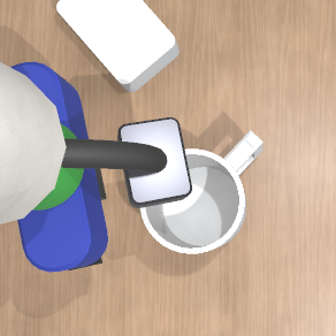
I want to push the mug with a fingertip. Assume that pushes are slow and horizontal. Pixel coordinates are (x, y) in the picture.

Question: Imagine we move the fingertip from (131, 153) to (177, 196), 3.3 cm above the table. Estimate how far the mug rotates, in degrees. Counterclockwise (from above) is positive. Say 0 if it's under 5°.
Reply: 39
